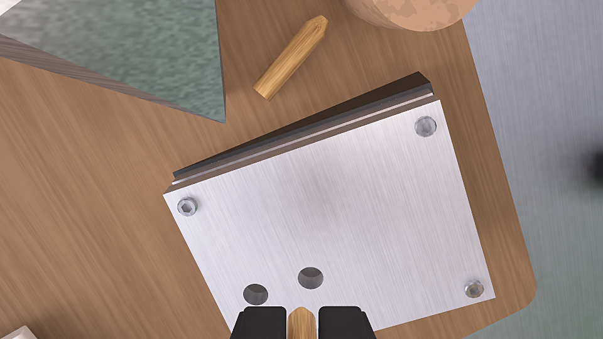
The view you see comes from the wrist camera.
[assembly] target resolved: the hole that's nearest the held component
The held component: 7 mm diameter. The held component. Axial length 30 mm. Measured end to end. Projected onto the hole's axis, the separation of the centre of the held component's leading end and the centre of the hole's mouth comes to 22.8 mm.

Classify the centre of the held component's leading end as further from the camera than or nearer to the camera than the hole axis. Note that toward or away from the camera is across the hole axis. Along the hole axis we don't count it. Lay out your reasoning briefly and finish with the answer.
Tip at [301, 312], hole at [310, 278]
Gap along the axis ≈ 22.8 mm
Pushed straight in, it lands at [304, 265]
Its miss has a component of 12.3 px nearer to the camera
Scale that way ≈ 2.93 px/mm
Offset = 12.3 / 2.93 = 4.2 mm
=> Nearer
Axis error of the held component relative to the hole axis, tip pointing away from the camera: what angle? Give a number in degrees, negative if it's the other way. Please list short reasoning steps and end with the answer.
If it were straight, the held component would be seen about 36° from end-on
It's seen about 30° from end-on
Its back end leans 36 - 30 = 6° nearer to the camera, so its tip points further from the camera
=> 6
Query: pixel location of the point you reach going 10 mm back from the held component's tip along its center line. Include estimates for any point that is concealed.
[301, 334]
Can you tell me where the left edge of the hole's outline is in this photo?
[297, 277]
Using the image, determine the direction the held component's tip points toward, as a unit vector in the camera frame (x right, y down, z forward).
[-0.01, -0.25, 0.97]
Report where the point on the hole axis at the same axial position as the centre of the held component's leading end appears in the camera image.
[308, 326]
